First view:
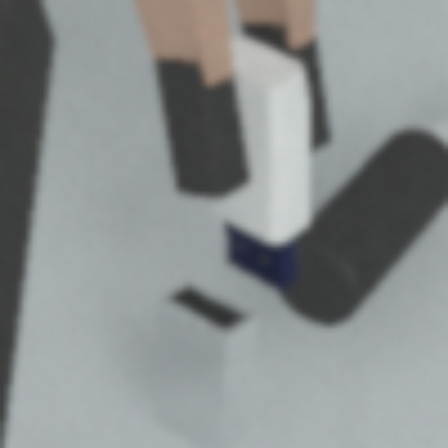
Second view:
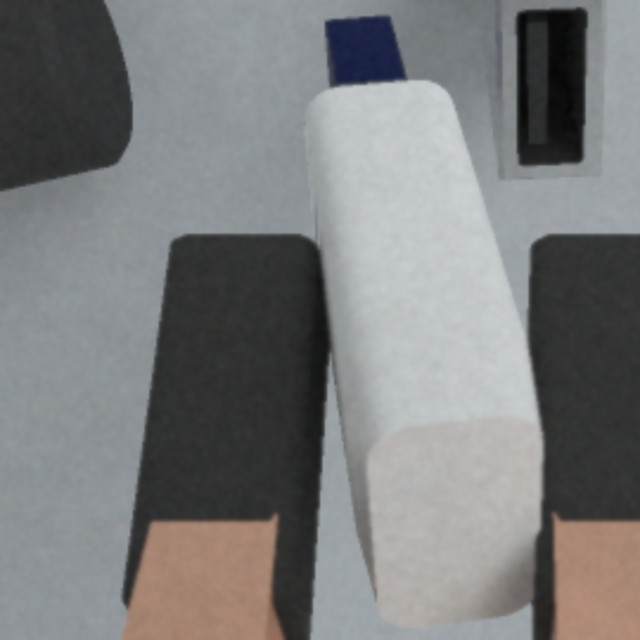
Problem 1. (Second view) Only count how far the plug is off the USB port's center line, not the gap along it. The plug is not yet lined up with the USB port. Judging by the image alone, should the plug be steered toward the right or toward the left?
Toward the right
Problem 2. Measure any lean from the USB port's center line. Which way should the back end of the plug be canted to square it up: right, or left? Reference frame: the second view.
It should be canted left.
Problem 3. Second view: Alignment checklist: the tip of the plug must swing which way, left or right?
right
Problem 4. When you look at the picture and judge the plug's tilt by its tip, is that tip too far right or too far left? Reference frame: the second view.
The tip is too far left.
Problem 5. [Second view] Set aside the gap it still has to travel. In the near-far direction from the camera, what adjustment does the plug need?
Move it farther from the camera.
